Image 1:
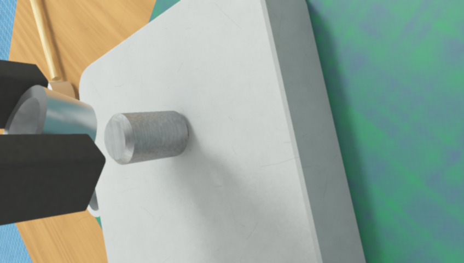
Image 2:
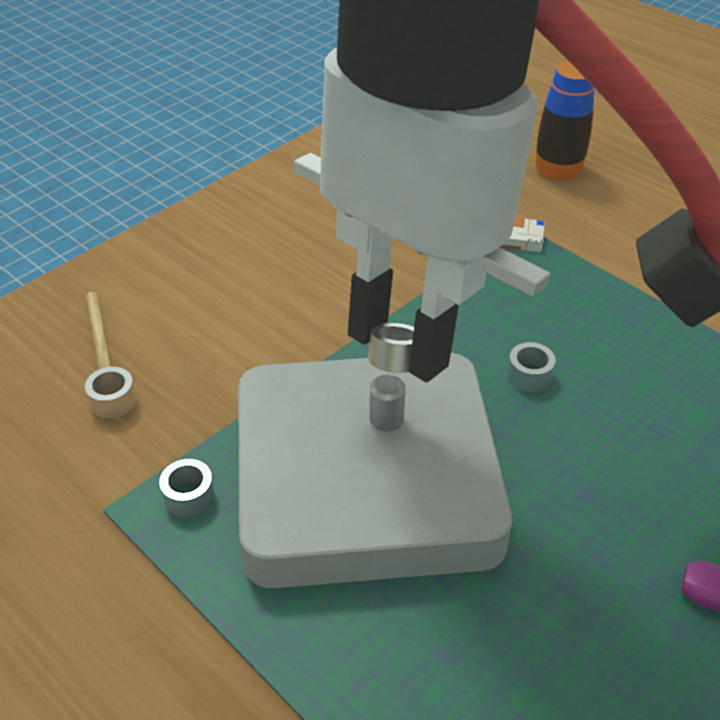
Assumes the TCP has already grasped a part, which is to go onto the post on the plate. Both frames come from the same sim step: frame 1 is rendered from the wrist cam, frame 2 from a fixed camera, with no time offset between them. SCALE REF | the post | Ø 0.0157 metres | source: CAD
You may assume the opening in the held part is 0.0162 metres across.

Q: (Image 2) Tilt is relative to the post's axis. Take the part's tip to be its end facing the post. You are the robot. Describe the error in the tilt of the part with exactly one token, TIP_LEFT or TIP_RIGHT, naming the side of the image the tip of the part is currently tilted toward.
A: TIP_LEFT

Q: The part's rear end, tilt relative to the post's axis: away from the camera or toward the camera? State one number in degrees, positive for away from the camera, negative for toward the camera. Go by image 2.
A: +21

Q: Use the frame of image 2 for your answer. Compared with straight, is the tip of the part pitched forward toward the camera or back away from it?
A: The tip is pitched forward toward the camera.

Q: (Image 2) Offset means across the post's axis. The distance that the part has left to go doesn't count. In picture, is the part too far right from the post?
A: Yes

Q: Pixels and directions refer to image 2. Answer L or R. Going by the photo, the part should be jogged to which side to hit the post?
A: L

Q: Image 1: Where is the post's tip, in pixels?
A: [114, 139]

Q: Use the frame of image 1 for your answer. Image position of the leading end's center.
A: [72, 143]

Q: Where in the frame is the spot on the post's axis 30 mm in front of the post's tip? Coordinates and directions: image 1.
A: [2, 151]

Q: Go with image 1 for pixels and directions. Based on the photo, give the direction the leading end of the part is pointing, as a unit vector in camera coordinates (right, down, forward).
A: [0.62, 0.29, 0.73]

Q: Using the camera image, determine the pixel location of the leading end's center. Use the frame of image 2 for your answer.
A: [394, 362]

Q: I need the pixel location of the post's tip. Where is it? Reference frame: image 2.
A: [387, 384]

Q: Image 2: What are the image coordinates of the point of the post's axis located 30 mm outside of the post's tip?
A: [389, 334]

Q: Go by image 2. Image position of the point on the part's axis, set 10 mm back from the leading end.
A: [396, 340]

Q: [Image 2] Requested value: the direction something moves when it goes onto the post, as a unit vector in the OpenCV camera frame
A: [0.00, 0.71, 0.71]

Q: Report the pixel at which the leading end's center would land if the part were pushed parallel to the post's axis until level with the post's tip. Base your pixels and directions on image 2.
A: [393, 384]

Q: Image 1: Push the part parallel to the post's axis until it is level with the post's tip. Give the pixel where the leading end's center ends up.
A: [118, 138]

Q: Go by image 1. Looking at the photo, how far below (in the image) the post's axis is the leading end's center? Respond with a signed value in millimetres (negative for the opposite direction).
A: -0.3
